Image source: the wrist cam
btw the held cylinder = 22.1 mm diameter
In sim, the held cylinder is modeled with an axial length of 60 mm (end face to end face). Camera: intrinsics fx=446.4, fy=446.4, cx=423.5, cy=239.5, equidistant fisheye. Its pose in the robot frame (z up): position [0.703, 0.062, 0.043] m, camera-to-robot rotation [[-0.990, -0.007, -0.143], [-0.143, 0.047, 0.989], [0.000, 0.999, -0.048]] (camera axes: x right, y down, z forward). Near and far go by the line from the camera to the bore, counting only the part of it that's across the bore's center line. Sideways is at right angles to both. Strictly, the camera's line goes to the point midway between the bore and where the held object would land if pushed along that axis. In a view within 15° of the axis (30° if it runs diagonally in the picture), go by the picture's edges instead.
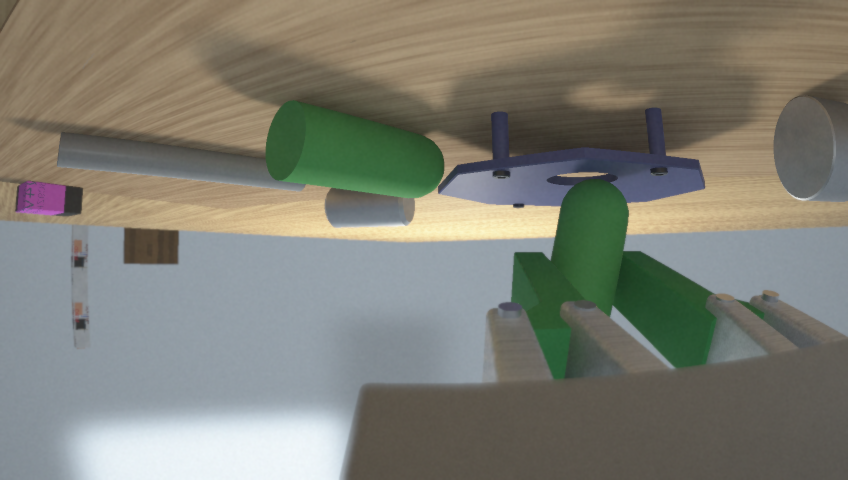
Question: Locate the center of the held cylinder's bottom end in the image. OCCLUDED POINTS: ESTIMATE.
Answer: [599, 180]
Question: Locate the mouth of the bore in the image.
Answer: [582, 179]
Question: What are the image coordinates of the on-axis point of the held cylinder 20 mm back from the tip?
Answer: [589, 243]
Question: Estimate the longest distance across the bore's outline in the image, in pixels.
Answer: 71
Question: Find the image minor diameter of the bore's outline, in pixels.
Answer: 13
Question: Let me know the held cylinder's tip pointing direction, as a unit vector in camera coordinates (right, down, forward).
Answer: [0.21, -0.98, 0.03]
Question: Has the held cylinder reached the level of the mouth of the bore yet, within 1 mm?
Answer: yes
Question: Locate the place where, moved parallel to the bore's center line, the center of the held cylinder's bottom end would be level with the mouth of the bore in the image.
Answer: [599, 178]
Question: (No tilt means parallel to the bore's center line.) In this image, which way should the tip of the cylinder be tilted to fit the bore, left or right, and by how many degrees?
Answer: Left, 11 degrees
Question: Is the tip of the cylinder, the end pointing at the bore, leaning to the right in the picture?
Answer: Yes
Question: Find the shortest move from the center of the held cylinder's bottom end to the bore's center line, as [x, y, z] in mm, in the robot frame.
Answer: [4.8, 2.9, 0.0]
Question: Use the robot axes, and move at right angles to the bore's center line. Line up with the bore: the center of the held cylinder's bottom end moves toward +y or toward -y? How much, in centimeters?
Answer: 0.29 cm +y
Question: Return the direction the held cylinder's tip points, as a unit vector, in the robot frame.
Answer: [-0.20, -0.05, -0.98]
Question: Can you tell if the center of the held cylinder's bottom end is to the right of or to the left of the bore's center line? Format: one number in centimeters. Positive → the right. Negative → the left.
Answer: 0.56
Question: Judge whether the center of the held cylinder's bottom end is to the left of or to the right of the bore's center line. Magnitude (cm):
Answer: 0.56 cm right
